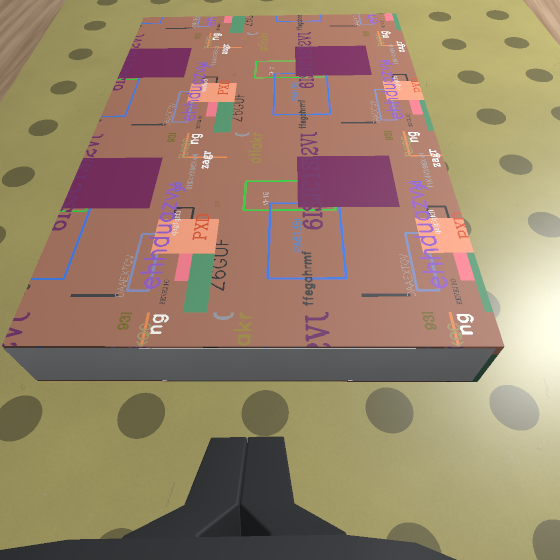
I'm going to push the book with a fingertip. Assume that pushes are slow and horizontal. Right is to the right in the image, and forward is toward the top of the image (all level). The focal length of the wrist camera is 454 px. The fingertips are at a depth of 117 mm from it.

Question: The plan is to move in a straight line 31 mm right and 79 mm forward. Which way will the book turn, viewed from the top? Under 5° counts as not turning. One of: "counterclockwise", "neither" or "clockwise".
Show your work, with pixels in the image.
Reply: The push goes from (248, 459) to (343, 233).
In the image, it goes mostly up.
The center of mass is at (264, 148). Projected to the push's height, it's at (263, 134).
The push's line passes right of the center of mass.
Pushing up, right of the center of mass, turns it counterclockwise.
Answer: counterclockwise
